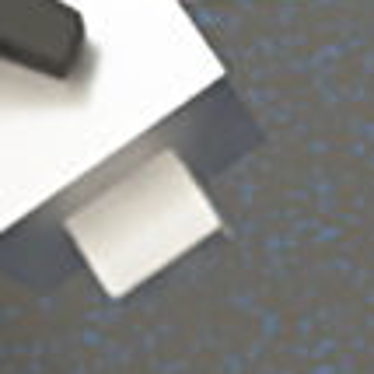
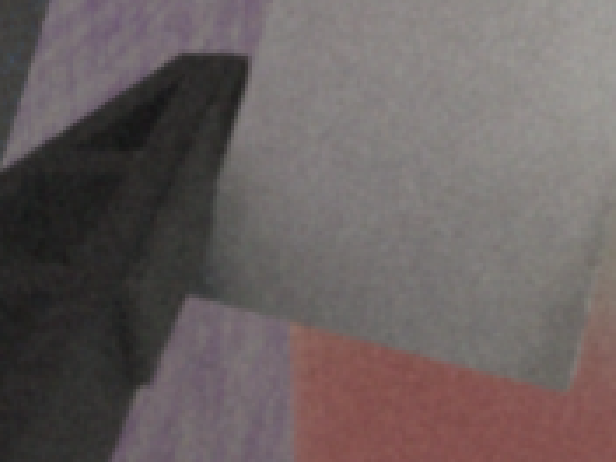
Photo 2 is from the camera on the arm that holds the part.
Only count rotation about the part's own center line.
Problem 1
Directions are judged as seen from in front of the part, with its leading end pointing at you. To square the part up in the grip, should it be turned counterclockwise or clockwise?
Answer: Clockwise
